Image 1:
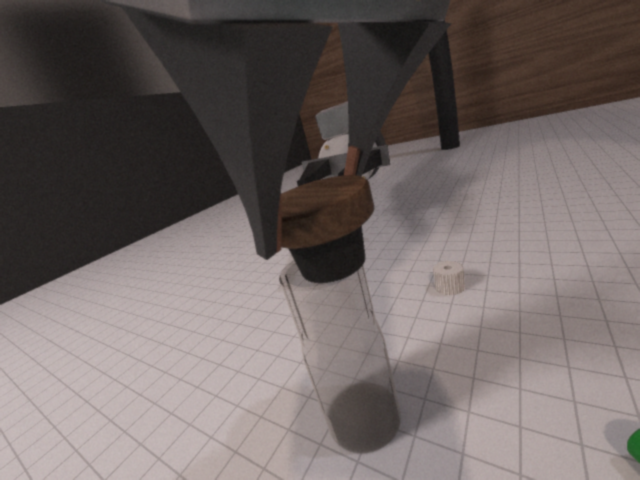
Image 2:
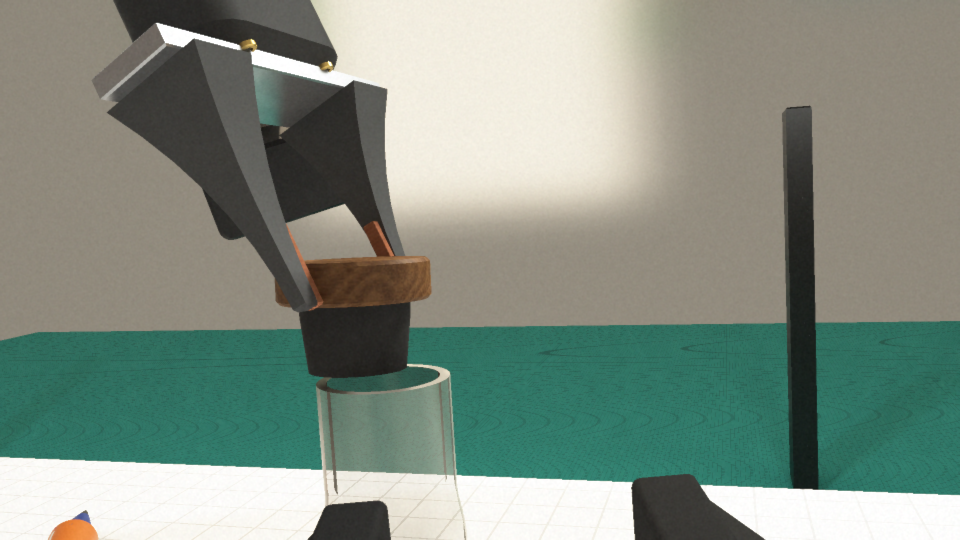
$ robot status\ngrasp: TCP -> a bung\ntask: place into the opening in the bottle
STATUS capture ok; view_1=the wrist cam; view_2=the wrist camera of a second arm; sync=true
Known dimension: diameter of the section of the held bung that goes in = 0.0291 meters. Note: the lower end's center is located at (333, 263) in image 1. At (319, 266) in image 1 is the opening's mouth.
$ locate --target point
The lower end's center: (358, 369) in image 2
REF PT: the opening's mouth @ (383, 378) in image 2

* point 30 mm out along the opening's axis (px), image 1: (299, 197)
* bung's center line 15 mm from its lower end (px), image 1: (322, 229)
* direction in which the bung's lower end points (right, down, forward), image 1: [0.28, 0.87, 0.40]
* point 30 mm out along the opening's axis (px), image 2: (375, 264)
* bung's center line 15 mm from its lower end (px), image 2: (355, 312)
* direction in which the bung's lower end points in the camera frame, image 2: [0.04, 1.00, 0.06]
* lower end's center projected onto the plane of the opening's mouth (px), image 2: (358, 377)
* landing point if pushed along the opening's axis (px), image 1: (334, 268)
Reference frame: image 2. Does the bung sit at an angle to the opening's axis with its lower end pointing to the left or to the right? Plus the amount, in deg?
1 degree left
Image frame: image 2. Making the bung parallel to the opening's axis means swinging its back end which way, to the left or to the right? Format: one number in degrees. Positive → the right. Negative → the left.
-1
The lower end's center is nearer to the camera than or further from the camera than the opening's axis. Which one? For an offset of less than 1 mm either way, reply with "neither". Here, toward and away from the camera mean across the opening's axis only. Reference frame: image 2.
further
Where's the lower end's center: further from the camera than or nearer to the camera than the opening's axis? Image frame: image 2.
further
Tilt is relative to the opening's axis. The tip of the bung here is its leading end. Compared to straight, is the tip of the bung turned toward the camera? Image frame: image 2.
Yes
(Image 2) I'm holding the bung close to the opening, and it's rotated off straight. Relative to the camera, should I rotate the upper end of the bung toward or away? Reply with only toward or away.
toward
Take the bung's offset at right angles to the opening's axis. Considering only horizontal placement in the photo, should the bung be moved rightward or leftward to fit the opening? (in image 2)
It should be moved rightward.
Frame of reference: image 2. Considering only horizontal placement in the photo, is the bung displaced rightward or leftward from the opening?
It's displaced leftward.
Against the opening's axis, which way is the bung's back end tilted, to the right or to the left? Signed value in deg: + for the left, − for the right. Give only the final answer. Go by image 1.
2
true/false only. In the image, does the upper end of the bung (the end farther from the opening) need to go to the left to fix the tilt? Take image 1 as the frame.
false
